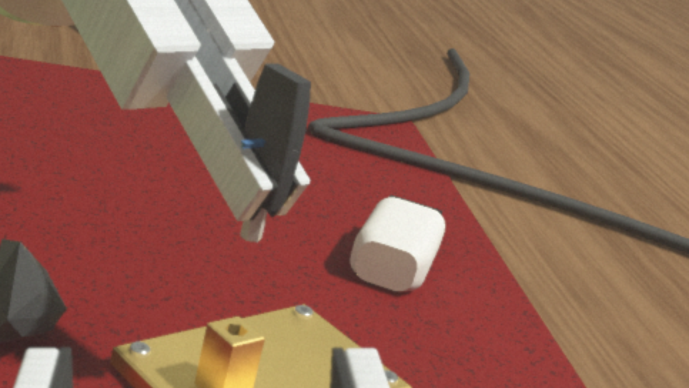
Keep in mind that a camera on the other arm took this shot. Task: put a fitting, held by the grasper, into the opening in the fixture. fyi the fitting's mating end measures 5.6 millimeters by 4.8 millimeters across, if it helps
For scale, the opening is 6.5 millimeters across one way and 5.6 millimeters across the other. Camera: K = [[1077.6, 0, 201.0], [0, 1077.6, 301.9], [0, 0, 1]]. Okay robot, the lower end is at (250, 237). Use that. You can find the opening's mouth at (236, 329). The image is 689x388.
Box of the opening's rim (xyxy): [225, 323, 247, 335]
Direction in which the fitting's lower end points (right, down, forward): [-0.18, 0.85, 0.49]
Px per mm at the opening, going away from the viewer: 1.9
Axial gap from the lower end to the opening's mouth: 0.0282 m
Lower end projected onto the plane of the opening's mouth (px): (229, 331)
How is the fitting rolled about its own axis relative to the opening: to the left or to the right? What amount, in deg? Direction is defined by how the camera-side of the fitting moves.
Unclear from this view: probably between 6 degrees left and 25 degrees right. I'd look again from closer, or from another side.
